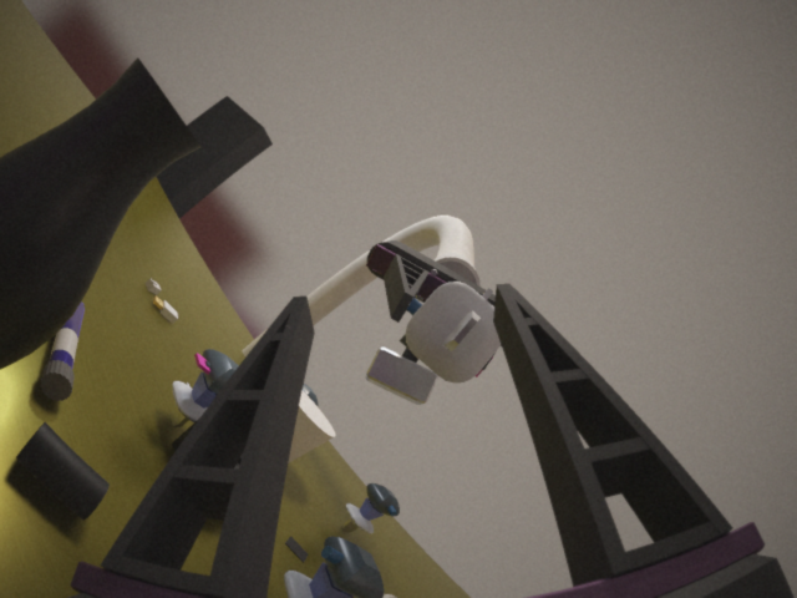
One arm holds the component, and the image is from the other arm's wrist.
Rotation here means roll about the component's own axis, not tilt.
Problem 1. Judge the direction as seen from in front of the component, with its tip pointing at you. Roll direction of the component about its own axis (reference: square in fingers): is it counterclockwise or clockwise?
Clockwise
